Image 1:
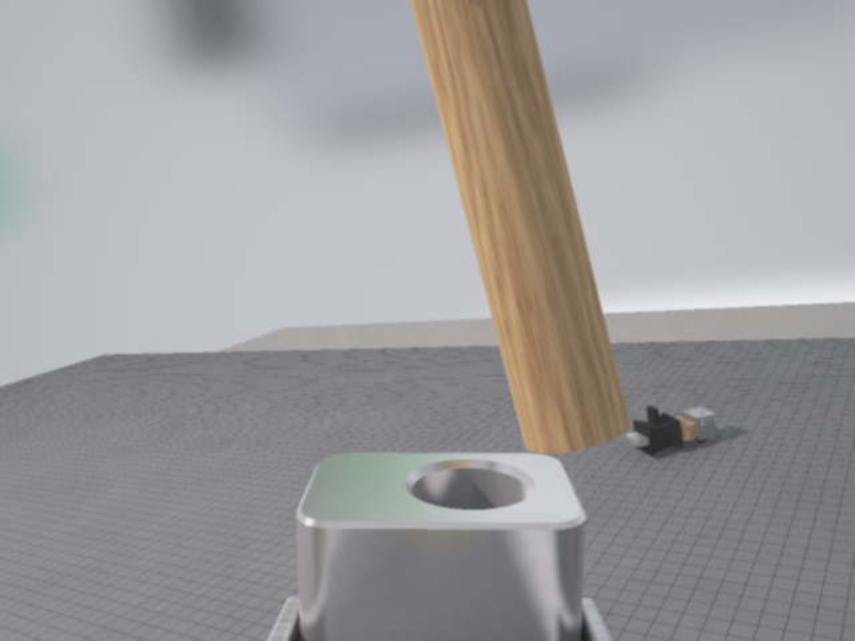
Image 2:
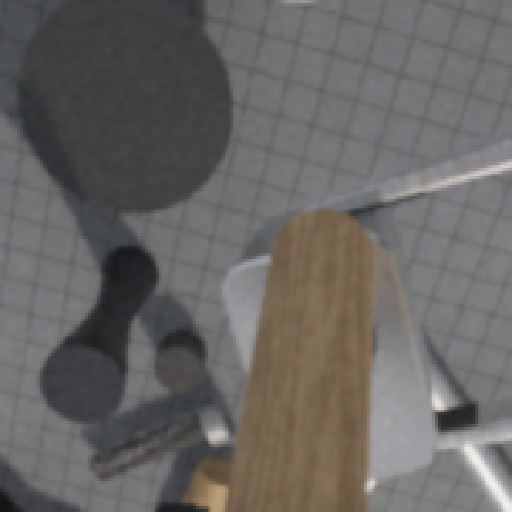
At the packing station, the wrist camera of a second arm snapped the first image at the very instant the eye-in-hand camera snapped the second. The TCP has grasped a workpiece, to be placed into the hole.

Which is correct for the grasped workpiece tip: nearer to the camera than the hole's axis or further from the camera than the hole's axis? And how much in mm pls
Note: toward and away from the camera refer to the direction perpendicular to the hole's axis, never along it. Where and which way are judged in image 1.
3.4 mm nearer
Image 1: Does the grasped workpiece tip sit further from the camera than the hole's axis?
no
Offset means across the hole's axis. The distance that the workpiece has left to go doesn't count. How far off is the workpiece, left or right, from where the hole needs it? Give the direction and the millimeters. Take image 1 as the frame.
17.3 mm right
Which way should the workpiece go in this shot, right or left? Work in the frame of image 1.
It should go left.
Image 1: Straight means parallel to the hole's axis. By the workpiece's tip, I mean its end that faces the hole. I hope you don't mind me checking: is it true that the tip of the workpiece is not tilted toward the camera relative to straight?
No
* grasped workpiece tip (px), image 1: (576, 433)
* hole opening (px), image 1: (469, 482)
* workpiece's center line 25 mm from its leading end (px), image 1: (538, 282)
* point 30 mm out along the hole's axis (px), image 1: (471, 308)
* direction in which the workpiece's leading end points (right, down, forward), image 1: [0.26, 0.96, 0.10]
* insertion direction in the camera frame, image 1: [0.00, 0.98, 0.18]
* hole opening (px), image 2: (321, 346)
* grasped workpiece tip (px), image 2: (322, 258)
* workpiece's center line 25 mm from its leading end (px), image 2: (314, 336)
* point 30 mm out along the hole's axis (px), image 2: (310, 398)
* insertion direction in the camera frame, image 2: [0.09, -0.40, 0.91]
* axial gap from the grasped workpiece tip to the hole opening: 10.6 mm
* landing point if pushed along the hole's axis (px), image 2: (326, 245)
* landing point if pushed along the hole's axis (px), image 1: (574, 495)
